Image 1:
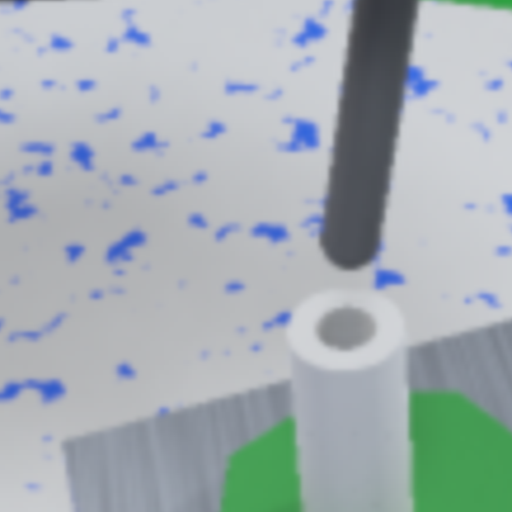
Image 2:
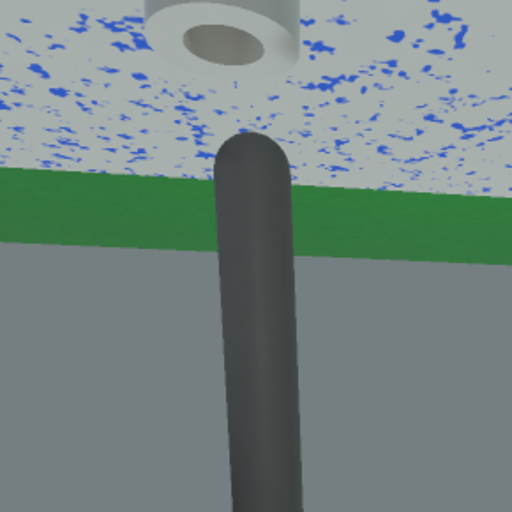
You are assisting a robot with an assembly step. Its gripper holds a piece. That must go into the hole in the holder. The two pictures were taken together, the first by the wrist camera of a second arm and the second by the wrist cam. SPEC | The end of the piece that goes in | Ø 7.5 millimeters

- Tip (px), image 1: [347, 262]
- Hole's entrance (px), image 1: [345, 328]
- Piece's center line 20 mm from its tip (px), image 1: [366, 131]
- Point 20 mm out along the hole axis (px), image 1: [337, 201]
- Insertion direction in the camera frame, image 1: [0.05, 0.84, 0.54]
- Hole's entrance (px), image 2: [223, 46]
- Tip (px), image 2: [250, 133]
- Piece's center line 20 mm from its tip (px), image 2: [260, 338]
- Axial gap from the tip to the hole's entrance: 8 mm
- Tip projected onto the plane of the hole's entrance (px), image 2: [251, 47]
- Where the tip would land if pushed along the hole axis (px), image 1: [350, 313]

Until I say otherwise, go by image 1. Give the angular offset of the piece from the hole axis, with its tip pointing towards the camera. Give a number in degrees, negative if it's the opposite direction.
-1

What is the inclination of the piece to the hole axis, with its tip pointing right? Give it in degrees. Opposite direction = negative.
-9

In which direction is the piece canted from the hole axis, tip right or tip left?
Left

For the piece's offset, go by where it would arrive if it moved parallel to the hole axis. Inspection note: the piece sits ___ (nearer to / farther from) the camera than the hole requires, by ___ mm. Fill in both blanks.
Farther from, 3 mm

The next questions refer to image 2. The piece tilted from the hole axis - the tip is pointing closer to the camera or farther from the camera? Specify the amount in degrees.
9° closer

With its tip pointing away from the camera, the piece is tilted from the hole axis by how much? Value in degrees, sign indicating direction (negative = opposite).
-9
